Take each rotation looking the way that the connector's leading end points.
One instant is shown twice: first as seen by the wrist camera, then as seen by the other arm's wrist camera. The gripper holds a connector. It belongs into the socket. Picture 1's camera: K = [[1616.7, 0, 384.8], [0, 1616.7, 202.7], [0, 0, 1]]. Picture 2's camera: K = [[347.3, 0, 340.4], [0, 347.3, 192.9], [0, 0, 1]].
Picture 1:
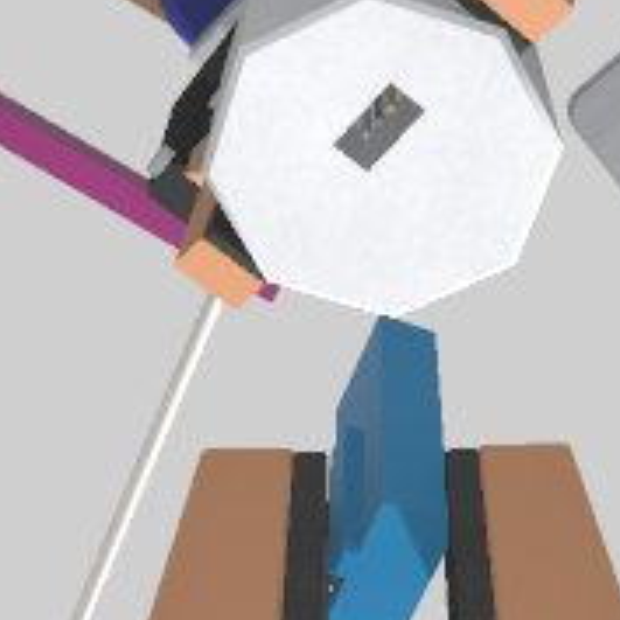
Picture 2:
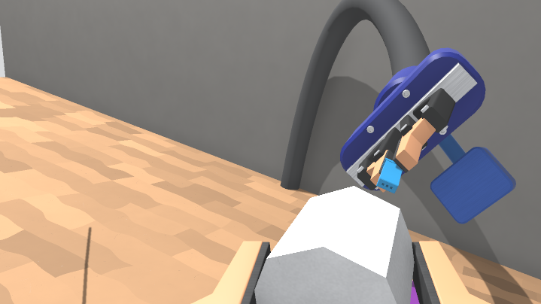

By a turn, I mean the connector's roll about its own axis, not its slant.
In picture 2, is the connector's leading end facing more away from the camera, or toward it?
Toward
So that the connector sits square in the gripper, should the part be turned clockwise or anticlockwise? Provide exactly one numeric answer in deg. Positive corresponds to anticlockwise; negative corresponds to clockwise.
22
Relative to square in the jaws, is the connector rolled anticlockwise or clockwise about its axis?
Clockwise
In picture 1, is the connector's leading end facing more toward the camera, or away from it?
Away
